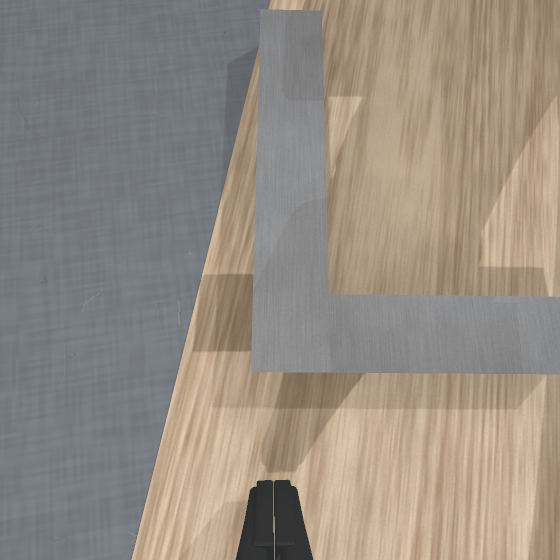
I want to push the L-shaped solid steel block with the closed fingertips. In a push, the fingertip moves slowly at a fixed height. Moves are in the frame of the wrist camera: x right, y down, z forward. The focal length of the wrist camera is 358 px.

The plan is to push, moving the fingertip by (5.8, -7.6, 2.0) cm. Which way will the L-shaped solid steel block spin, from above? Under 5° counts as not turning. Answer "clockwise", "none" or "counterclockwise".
counterclockwise

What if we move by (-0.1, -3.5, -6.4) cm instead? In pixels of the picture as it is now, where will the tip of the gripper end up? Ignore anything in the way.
(257, 516)

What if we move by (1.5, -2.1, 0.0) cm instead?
(318, 429)
